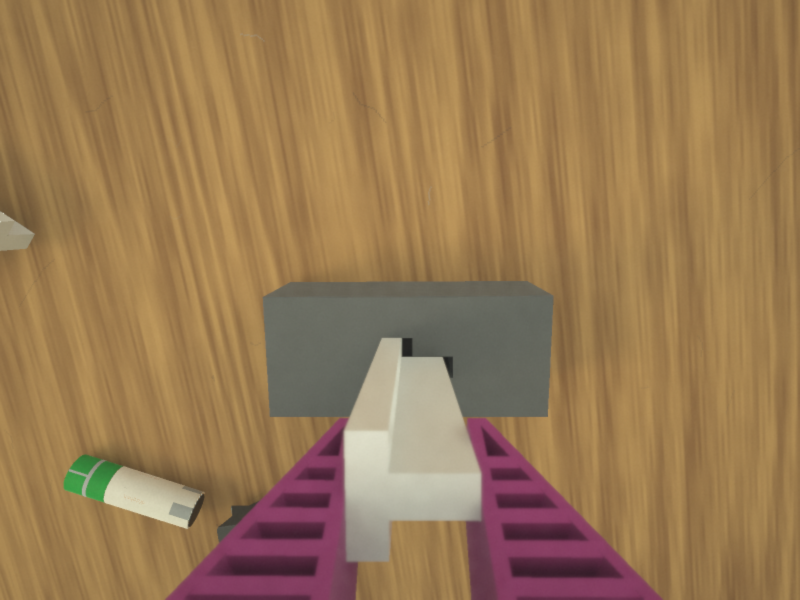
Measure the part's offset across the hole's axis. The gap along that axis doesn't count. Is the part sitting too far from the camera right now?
No
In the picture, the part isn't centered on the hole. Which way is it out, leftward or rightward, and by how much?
Leftward, 3.3 mm
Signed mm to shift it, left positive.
-3.3 mm
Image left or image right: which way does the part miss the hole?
Image left
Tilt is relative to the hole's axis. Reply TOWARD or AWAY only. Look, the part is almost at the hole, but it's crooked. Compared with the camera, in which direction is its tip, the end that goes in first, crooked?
AWAY
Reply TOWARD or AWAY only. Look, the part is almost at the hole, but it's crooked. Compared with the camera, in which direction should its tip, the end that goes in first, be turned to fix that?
TOWARD
